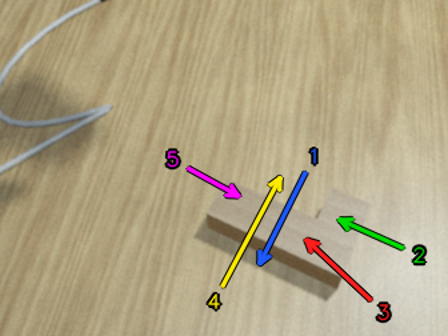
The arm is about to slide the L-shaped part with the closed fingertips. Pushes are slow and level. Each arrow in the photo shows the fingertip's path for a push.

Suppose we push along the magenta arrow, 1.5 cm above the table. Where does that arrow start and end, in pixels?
From (188, 168) to (238, 195)

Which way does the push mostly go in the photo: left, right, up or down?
right

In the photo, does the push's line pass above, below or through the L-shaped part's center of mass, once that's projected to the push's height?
Through it

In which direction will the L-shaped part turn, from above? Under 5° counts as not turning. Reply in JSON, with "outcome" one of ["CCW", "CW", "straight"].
{"outcome": "straight"}
